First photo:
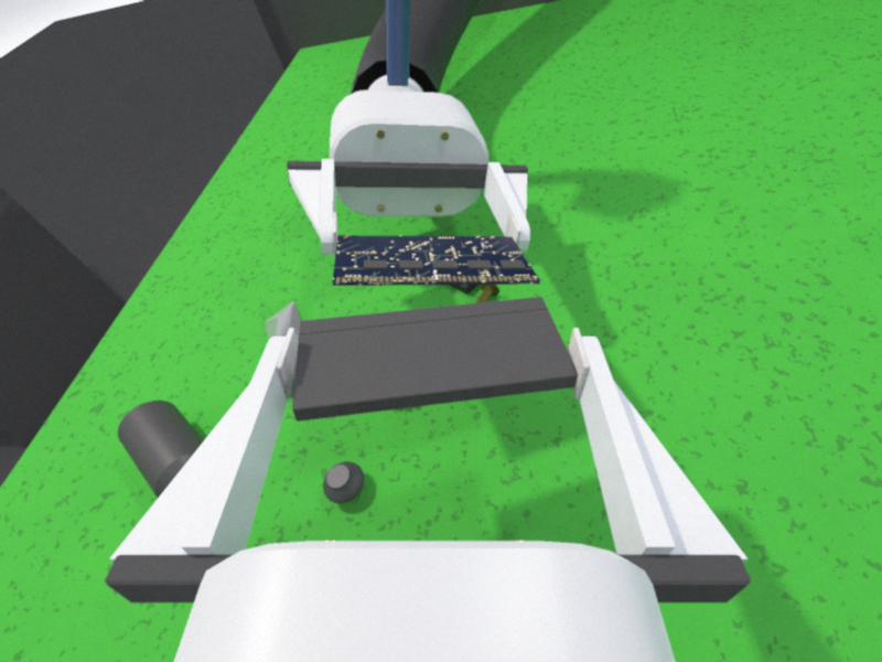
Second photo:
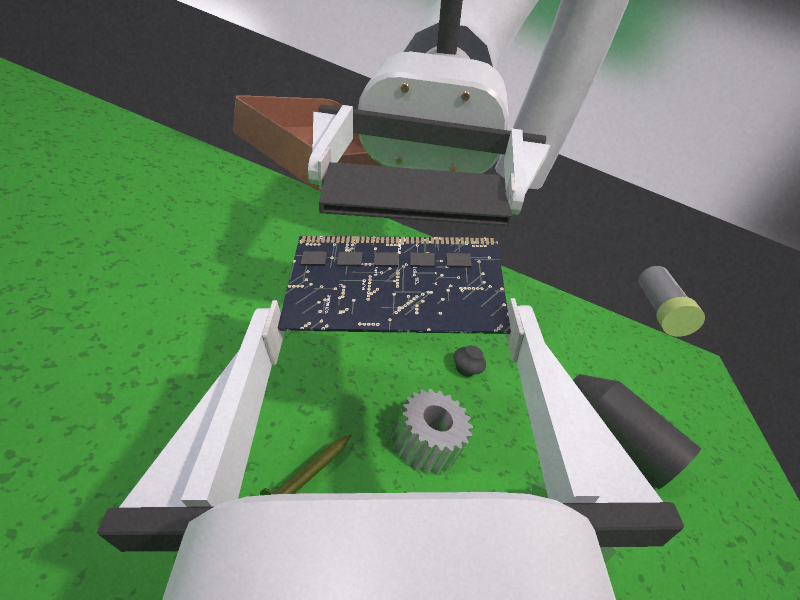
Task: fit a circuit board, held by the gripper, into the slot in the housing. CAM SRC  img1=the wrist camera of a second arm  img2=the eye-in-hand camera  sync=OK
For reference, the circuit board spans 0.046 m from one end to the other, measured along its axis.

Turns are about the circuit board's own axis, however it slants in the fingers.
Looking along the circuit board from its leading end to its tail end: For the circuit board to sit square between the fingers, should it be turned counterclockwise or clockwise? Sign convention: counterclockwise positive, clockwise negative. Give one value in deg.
0
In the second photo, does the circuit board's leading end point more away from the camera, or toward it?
Away
